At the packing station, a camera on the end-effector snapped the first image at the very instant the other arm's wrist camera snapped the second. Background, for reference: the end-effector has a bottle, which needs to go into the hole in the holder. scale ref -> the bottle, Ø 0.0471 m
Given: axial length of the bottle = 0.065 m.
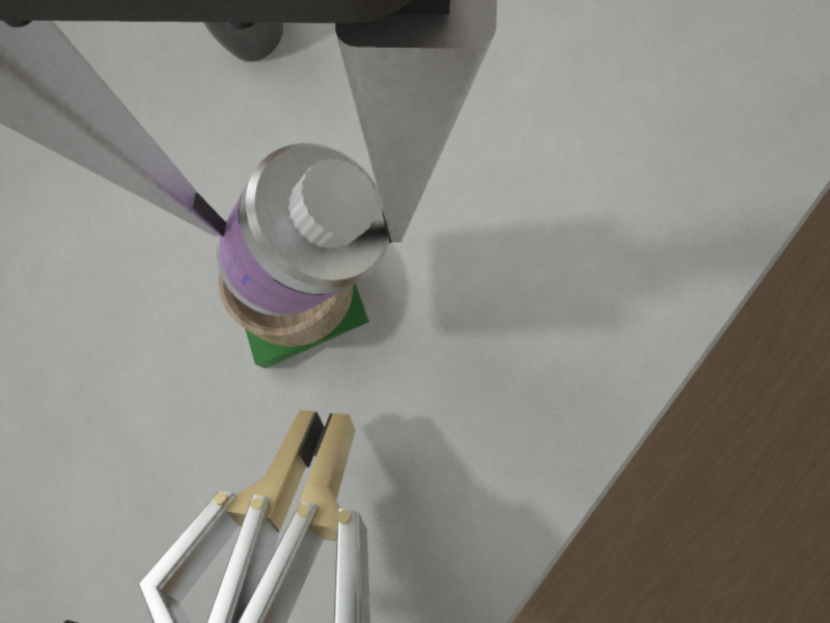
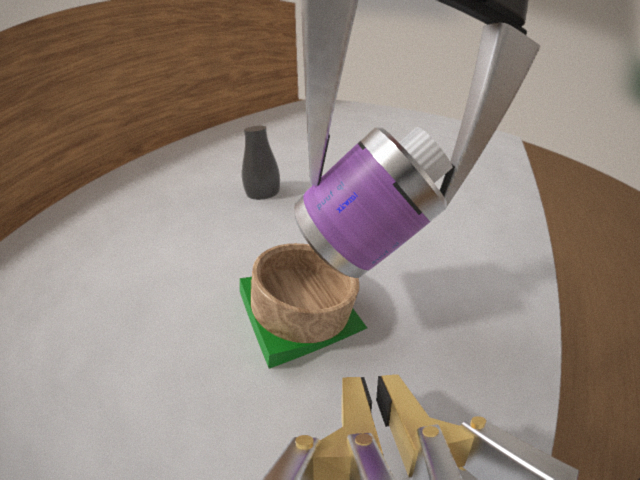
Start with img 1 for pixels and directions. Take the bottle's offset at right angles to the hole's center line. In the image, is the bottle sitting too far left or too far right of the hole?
Right
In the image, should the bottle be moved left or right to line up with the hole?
Left
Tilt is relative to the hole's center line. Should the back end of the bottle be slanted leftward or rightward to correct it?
It should be slanted leftward.
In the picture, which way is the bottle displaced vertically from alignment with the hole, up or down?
Down
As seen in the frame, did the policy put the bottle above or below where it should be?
Below
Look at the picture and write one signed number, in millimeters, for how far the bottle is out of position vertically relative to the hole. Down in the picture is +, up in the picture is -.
+2 mm
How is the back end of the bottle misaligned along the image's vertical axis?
Tilted down
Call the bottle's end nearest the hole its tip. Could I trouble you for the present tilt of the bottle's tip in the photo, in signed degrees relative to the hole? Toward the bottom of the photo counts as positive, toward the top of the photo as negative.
-2.5°
